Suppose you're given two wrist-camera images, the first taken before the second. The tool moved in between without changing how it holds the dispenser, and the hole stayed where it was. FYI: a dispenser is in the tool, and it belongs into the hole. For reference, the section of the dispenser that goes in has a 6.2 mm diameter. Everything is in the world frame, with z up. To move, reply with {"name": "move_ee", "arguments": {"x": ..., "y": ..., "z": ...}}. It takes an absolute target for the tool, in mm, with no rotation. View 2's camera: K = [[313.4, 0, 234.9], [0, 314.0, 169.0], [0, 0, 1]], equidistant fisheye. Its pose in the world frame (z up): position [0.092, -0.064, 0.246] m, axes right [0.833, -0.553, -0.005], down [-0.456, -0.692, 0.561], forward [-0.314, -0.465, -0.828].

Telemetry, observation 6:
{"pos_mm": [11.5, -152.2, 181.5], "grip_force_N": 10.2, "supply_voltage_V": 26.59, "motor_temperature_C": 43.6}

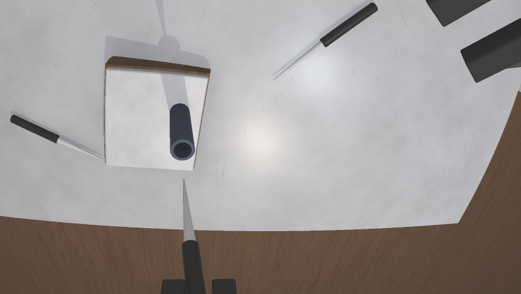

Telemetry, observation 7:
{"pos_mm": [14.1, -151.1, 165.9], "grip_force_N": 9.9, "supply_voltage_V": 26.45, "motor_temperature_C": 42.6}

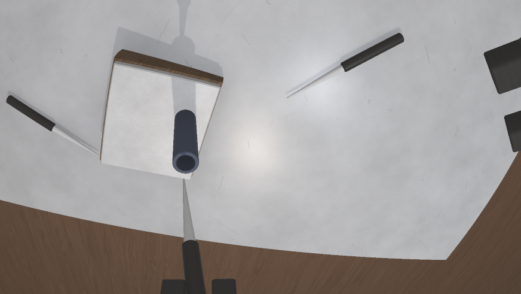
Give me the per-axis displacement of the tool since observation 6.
[2.6, 1.1, -15.6]
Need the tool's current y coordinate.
-151.1 mm
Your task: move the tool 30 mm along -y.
{"name": "move_ee", "arguments": {"x": 14.1, "y": -181.1, "z": 165.9}}
